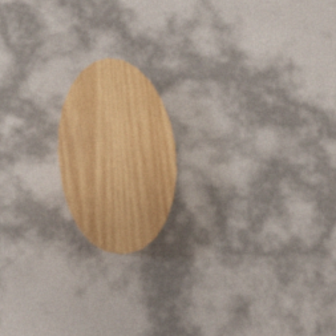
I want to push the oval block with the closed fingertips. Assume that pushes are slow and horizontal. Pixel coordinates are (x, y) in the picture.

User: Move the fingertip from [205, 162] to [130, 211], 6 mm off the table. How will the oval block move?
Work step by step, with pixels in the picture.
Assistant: In the picture, it goes mostly left.
The center of mass is at [113, 156].
The push's line passes below the center of mass.
Pushing left, below the center of mass, turns it clockwise.
Answer: It slides, and turns clockwise by about 35° (seen from above).
